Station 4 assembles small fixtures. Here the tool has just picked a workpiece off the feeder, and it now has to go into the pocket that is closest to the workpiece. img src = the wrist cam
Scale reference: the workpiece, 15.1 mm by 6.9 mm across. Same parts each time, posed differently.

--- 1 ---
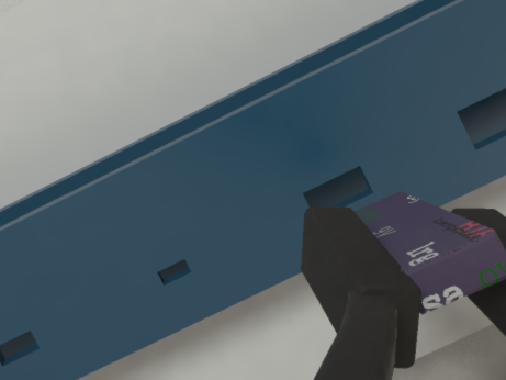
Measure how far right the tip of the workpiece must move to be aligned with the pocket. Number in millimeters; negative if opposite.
-1.1
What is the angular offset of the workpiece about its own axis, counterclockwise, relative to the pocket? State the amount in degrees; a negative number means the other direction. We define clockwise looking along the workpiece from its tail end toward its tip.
-1.5
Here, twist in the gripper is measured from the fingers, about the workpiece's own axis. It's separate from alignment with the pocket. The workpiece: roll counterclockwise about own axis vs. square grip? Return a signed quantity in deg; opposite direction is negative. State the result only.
+25.5
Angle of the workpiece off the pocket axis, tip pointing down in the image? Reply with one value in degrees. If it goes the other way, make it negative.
+9.6
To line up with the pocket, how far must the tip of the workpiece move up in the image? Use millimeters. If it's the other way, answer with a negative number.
-1.4
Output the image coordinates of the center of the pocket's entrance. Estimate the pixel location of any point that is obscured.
(337, 193)
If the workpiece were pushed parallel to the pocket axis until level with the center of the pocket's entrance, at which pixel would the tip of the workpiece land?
(342, 187)

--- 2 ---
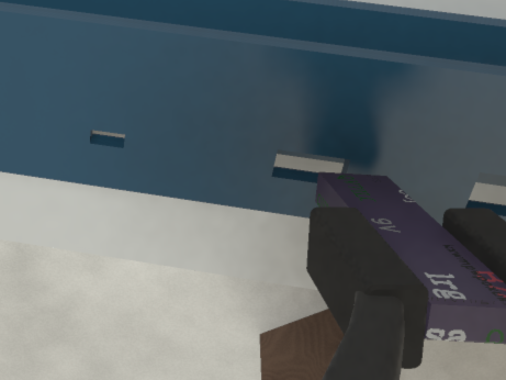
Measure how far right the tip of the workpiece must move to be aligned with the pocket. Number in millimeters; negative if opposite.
-7.7
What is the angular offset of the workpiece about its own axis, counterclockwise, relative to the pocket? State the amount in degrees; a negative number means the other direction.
+1.4
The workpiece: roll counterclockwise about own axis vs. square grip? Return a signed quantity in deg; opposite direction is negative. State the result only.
-3.1
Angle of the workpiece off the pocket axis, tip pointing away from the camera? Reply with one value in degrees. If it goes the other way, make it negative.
+16.6
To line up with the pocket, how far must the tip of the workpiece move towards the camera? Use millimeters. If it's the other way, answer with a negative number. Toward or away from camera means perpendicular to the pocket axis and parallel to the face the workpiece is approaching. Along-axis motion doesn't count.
+2.7
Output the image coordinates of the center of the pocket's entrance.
(310, 168)
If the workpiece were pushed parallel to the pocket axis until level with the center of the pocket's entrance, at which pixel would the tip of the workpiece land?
(346, 173)
